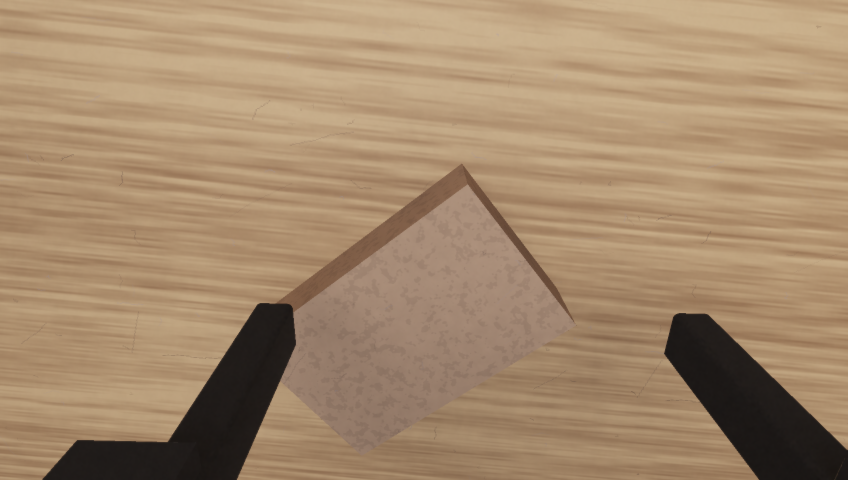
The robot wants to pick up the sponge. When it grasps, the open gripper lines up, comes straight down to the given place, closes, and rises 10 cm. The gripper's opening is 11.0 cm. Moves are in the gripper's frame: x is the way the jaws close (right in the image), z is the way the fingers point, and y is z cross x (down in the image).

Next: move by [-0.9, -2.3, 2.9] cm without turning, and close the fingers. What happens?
The fingers miss it, and close on air.

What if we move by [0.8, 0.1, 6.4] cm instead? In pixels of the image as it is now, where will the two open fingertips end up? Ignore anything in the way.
[353, 243] and [615, 249]

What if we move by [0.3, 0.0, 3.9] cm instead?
[331, 266] and [626, 273]
